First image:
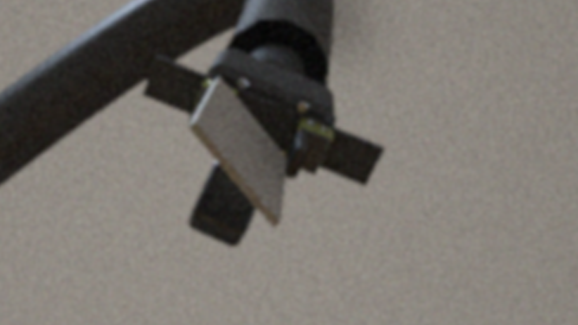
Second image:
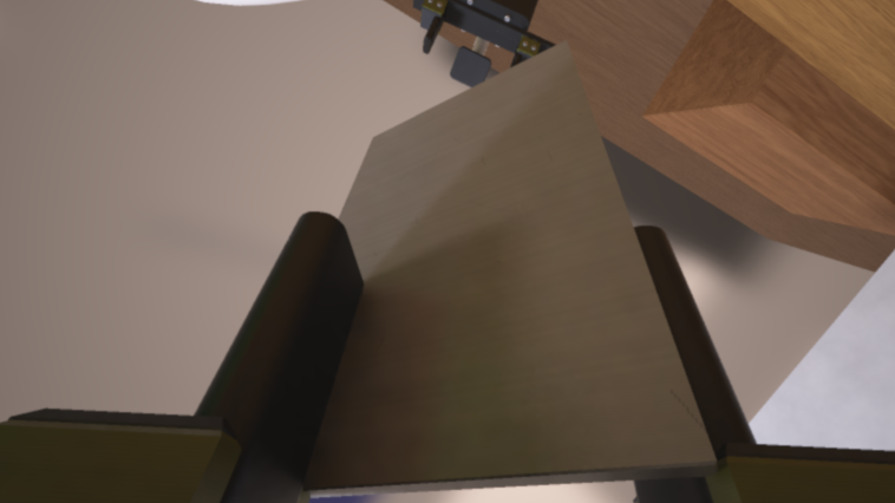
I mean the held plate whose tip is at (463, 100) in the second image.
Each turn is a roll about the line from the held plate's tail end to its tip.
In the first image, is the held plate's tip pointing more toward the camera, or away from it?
Toward

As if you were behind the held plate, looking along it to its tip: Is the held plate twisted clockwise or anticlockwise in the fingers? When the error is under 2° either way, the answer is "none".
Anticlockwise

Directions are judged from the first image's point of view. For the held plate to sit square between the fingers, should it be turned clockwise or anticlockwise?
Anticlockwise
